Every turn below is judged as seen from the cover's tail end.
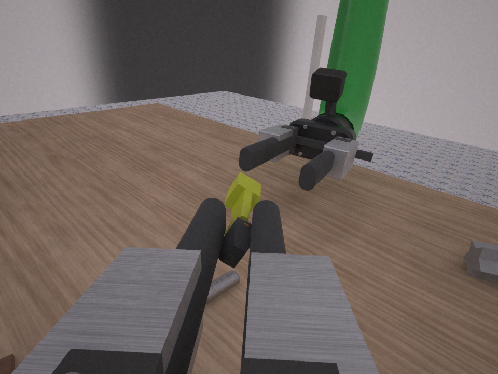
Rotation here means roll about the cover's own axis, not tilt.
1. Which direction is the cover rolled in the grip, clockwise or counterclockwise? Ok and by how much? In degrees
31 degrees clockwise

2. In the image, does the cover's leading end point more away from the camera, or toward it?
away

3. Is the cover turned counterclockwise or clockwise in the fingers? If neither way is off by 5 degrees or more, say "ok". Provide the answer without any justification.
clockwise
